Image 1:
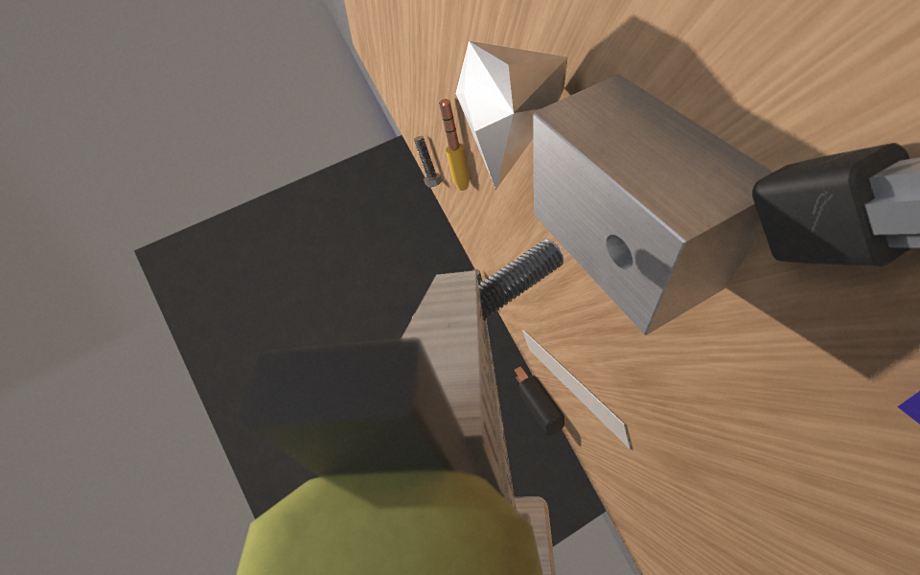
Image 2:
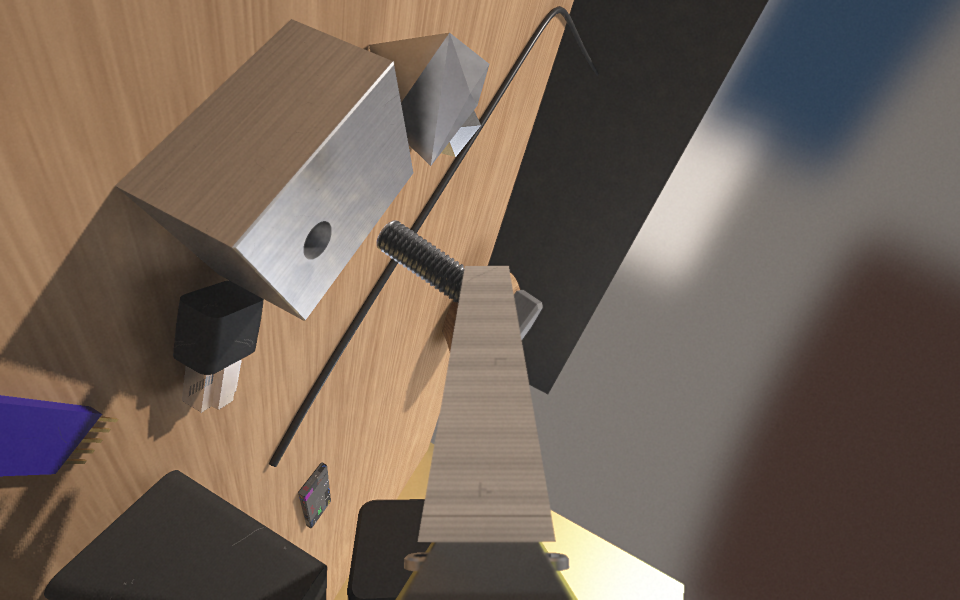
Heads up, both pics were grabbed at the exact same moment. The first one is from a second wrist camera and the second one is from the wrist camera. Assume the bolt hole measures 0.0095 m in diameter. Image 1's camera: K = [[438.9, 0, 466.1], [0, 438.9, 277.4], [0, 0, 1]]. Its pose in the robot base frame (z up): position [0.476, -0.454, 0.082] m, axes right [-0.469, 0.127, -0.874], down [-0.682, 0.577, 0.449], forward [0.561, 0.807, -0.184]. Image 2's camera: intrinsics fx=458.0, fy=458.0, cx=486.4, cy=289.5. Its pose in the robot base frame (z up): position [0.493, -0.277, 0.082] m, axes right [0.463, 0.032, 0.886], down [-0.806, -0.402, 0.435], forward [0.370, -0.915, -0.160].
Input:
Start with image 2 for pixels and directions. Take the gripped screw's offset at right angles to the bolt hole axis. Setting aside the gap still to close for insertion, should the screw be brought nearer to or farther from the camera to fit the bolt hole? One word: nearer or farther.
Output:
nearer

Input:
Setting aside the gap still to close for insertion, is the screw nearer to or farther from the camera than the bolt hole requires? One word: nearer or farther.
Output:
farther

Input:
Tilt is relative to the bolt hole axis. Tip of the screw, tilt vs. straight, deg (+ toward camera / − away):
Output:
-2°

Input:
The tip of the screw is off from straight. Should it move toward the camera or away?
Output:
toward

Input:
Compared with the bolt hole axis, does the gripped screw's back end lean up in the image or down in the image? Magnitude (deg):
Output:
Down, 8°

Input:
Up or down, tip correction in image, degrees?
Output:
Down 8°
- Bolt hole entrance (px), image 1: x=619, y=252
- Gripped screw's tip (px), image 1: x=553, y=252
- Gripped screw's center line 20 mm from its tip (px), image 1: x=489, y=296
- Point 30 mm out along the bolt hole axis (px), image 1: x=512, y=310
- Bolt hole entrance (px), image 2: x=318, y=240
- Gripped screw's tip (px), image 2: x=387, y=234
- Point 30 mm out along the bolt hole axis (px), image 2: x=434, y=299
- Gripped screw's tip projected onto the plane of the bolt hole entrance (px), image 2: x=340, y=211
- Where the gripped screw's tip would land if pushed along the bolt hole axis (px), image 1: x=595, y=229

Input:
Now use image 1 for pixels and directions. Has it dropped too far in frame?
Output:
No

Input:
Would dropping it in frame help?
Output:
Yes
